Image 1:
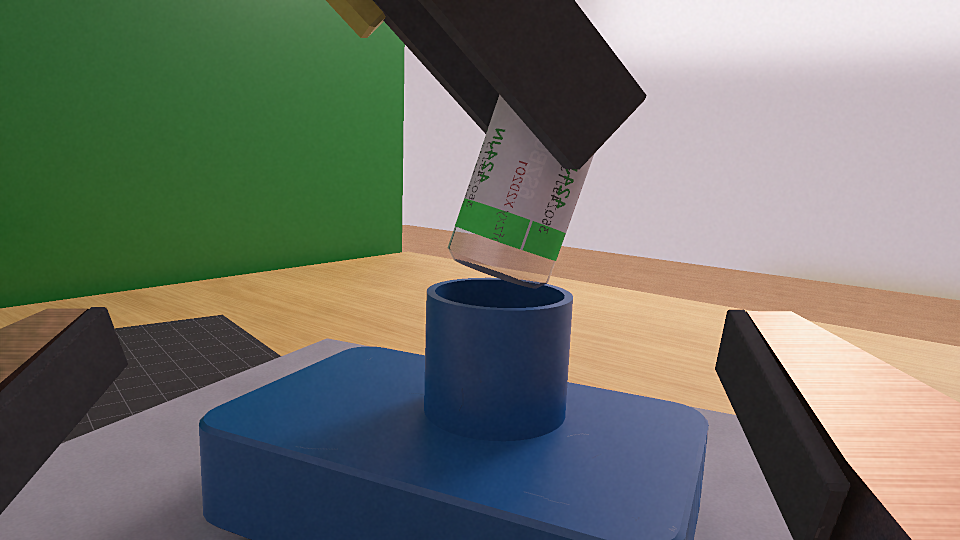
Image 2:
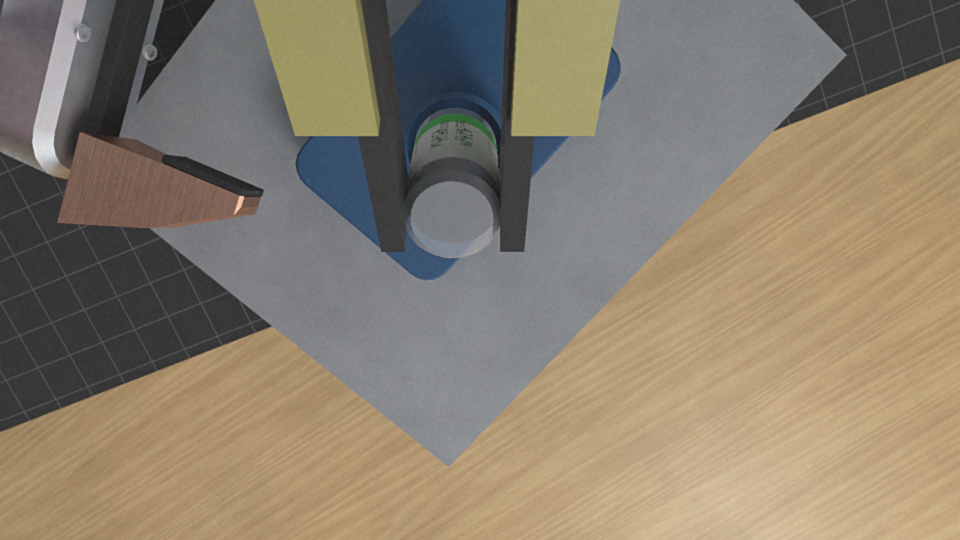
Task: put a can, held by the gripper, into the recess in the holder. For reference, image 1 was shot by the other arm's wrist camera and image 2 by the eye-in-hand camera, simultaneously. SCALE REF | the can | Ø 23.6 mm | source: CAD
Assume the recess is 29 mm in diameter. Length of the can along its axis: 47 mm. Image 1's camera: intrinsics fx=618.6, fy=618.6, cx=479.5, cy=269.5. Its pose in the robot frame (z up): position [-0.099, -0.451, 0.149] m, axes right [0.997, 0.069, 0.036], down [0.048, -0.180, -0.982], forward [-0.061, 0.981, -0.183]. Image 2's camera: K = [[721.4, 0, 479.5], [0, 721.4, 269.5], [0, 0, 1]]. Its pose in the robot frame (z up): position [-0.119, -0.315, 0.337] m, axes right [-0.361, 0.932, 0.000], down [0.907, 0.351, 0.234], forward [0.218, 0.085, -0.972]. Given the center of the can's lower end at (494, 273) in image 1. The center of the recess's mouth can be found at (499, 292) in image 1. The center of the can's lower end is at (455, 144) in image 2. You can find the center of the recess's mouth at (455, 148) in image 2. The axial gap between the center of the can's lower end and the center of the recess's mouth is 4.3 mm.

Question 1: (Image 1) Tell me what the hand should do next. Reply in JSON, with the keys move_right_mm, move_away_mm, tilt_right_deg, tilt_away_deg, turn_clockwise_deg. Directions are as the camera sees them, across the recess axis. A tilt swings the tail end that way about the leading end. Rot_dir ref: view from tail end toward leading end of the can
{"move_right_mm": 1.3, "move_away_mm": 0.3, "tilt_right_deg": -17, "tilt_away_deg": -7, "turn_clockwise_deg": 0}
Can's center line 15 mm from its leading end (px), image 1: (517, 209)
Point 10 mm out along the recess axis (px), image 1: (501, 248)
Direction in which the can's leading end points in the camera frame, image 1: [-0.33, 0.94, 0.07]
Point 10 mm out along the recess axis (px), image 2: (454, 150)
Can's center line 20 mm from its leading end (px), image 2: (454, 172)
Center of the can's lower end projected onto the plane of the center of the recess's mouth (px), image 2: (456, 143)
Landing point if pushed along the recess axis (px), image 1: (494, 292)
